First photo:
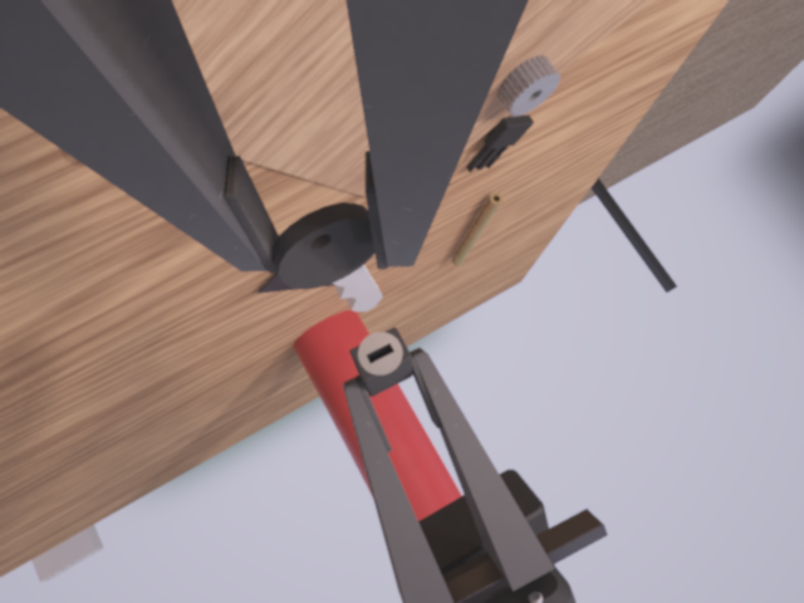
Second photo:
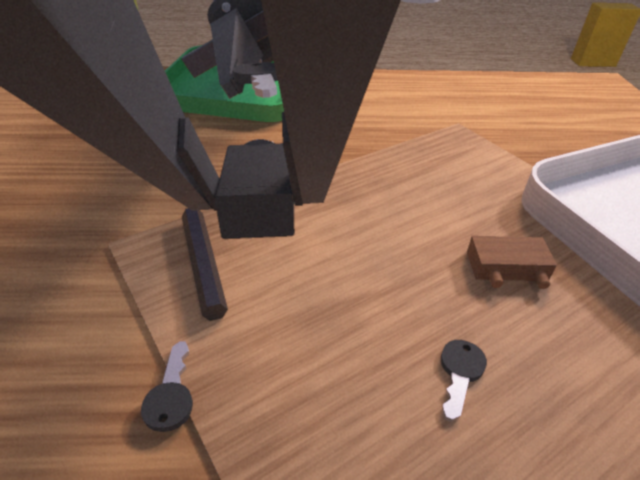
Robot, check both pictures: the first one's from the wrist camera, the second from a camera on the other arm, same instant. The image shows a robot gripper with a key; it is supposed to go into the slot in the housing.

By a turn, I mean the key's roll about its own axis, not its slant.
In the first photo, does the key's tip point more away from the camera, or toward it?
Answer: Away
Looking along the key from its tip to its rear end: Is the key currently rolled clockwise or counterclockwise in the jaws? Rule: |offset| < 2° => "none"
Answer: Clockwise
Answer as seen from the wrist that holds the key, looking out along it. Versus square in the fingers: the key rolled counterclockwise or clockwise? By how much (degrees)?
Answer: Counterclockwise, 25.8°
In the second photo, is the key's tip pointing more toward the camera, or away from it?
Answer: Toward
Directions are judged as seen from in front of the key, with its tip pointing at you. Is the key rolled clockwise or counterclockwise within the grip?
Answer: Clockwise
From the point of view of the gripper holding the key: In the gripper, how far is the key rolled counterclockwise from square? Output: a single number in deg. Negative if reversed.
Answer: 25.8
